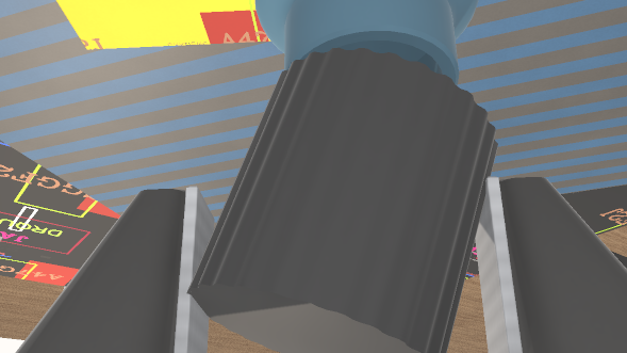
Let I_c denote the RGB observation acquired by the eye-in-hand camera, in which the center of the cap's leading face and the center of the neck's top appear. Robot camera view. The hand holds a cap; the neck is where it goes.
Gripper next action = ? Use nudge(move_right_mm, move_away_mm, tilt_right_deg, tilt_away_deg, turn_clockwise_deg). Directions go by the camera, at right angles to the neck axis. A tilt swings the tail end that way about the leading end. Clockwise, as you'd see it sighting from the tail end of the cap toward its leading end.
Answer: nudge(-1.2, 0.2, 19, 3, 0)
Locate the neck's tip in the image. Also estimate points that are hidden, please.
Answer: (371, 88)
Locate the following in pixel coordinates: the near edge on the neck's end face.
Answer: (367, 31)
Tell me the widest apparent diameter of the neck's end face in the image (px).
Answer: 168 px
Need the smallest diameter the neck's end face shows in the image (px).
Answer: 102 px
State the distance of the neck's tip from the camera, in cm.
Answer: 8.9 cm
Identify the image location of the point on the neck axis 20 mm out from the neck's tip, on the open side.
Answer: (378, 218)
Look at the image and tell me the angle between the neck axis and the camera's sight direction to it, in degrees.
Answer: 54°
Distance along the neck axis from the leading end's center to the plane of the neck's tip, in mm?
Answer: 7.0 mm
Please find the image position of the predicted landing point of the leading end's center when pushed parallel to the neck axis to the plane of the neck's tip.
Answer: (379, 87)
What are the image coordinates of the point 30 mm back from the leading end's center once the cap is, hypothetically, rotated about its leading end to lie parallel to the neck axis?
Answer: (395, 347)
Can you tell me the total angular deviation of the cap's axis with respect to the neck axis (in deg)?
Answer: 19°
